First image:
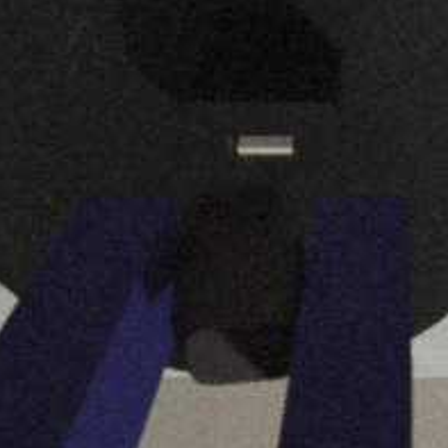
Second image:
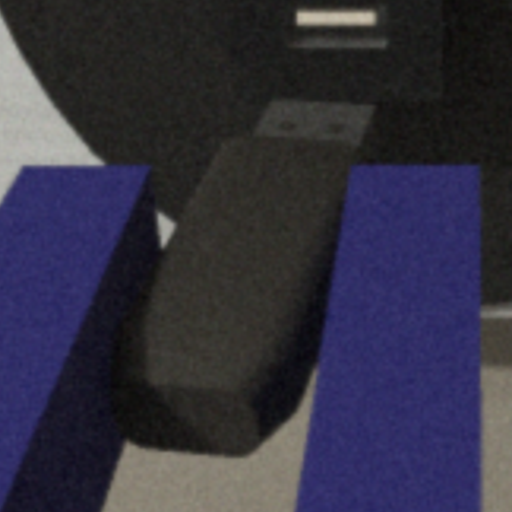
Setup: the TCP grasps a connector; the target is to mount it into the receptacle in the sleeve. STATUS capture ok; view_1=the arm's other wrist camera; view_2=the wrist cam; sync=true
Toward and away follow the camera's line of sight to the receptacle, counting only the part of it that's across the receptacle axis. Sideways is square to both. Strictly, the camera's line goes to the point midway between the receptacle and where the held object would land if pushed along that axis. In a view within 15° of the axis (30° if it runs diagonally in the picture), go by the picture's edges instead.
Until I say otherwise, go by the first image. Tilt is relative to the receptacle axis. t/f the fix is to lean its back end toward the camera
false

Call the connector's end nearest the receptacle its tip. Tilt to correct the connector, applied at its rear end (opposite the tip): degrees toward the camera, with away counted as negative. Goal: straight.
-14.8°

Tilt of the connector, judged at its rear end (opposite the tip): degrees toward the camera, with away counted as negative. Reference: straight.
14.8°

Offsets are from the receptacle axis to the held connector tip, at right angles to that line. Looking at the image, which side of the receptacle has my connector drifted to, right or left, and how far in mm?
Left, 2 mm

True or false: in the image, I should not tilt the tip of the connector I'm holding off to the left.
True

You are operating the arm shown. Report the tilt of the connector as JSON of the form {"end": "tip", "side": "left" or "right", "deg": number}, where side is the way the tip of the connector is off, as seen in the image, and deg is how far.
{"end": "tip", "side": "left", "deg": 4.8}

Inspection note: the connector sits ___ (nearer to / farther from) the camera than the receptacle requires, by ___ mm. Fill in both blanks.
Nearer to, 5 mm

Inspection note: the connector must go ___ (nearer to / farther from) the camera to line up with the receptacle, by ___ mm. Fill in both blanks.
Farther from, 5 mm

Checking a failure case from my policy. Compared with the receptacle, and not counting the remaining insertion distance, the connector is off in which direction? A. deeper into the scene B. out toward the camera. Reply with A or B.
B
